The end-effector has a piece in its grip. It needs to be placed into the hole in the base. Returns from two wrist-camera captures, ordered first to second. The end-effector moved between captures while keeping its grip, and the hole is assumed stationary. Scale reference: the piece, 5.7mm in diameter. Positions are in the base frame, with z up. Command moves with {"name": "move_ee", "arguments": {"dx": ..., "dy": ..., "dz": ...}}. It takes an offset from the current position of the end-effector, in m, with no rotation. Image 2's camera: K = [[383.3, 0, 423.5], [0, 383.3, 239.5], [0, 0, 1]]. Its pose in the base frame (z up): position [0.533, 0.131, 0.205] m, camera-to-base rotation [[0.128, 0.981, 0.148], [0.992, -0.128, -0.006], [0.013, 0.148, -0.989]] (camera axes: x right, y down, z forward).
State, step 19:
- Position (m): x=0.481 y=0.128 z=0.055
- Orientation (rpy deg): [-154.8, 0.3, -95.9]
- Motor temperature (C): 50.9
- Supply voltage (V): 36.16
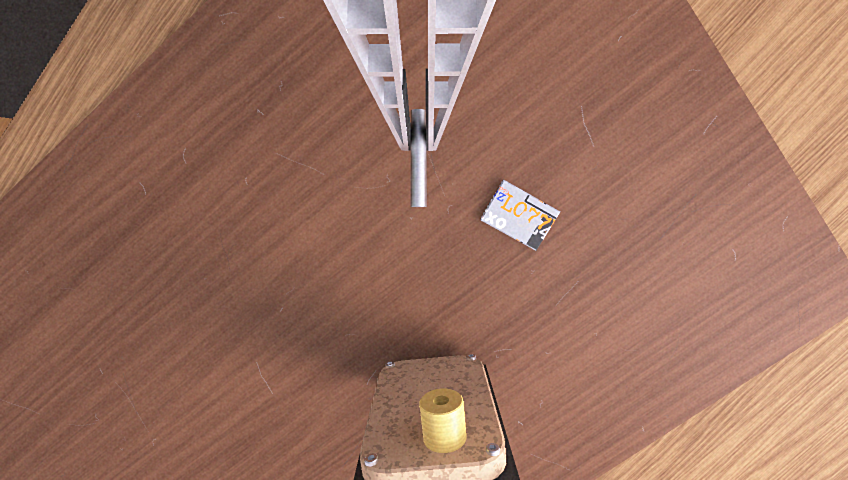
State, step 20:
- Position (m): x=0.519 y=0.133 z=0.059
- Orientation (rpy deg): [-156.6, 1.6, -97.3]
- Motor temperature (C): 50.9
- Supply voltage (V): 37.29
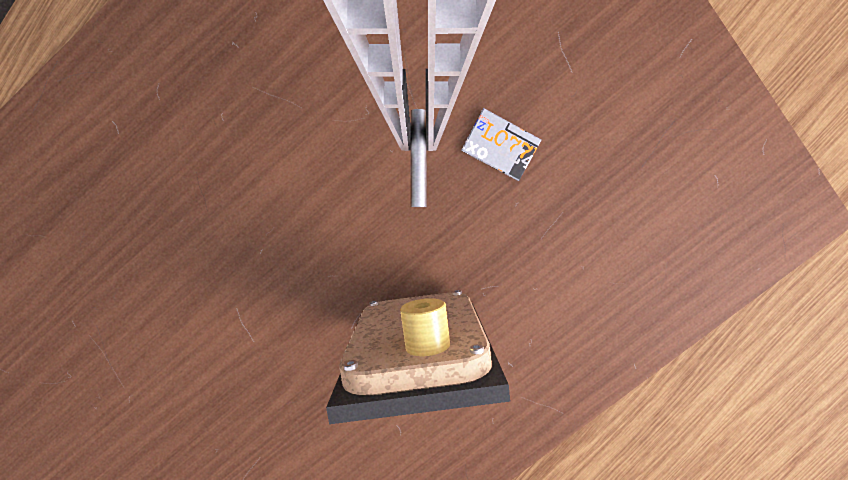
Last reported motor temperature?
50.9 C
